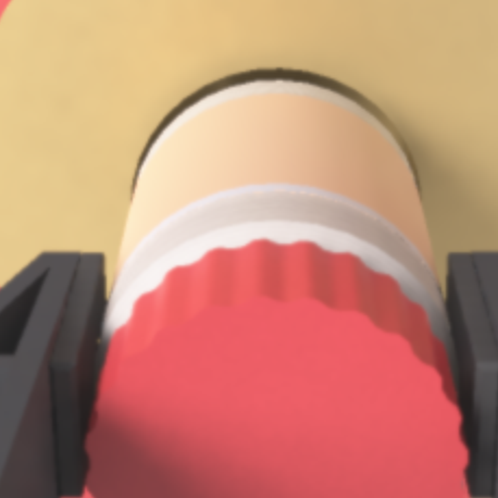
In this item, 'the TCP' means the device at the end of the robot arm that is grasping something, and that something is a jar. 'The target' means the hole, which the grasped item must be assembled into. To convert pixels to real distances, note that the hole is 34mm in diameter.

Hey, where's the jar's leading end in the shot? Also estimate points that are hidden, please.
[276, 213]
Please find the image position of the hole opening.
[276, 209]
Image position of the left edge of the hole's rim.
[130, 209]
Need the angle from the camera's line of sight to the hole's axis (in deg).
20.8
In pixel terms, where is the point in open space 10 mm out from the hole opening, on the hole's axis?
[276, 241]
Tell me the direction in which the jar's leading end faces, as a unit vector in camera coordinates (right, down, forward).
[0.00, -0.41, 0.91]
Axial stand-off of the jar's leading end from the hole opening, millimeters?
3 mm
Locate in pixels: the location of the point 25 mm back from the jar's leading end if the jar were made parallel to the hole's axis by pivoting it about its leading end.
[276, 303]
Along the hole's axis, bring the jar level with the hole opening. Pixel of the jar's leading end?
[276, 205]
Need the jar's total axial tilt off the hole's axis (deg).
0.0
